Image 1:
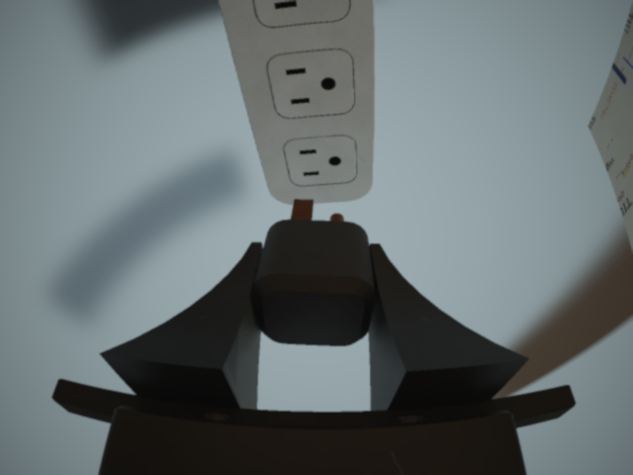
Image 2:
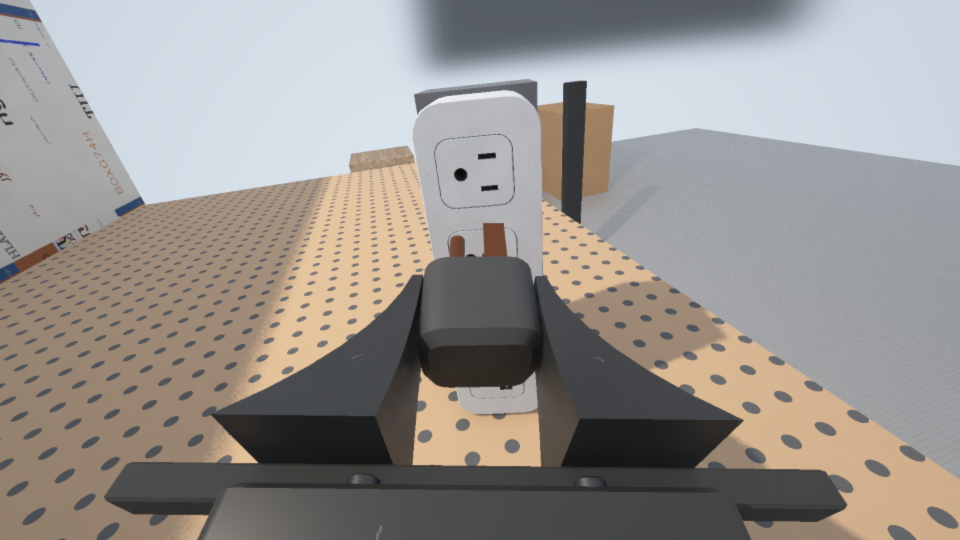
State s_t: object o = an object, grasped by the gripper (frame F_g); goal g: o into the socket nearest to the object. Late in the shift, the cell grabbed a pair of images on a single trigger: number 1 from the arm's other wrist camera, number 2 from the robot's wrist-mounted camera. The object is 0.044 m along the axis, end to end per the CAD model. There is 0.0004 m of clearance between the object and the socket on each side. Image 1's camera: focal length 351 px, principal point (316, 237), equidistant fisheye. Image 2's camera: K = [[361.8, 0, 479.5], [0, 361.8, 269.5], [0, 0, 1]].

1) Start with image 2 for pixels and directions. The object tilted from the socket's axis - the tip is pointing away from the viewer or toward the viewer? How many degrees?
17 degrees toward

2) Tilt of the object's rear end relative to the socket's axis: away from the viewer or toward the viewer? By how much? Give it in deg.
17 degrees away

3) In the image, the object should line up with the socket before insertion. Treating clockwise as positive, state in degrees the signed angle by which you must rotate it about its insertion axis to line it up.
-6°

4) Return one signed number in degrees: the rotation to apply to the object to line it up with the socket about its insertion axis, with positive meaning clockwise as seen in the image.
-6

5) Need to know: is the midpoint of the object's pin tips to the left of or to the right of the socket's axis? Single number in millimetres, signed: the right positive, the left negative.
2.6

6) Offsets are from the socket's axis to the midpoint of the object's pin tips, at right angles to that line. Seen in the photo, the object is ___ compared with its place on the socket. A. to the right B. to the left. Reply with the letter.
A

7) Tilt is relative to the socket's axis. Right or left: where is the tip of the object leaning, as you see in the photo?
left

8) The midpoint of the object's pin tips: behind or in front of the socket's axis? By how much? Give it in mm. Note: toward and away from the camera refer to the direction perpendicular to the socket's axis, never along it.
10.4 mm behind
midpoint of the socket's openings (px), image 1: (321, 162)
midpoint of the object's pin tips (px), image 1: (319, 217)
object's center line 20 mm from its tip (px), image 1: (316, 255)
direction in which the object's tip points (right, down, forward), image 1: [0.04, -0.59, 0.80]
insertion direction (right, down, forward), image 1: [-0.01, -0.81, 0.59]
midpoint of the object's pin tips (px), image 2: (476, 239)
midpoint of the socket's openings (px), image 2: (475, 173)
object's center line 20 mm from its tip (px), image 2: (477, 287)
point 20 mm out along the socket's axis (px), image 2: (473, 188)
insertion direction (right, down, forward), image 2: [0.02, -0.49, 0.87]
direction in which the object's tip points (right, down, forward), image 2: [-0.03, -0.73, 0.69]
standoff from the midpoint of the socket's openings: 40.0 mm
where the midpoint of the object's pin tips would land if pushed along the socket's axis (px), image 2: (479, 199)
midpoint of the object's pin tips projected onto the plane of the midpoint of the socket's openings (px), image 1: (317, 143)

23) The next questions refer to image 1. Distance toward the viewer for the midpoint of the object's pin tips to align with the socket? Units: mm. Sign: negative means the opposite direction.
-10.7
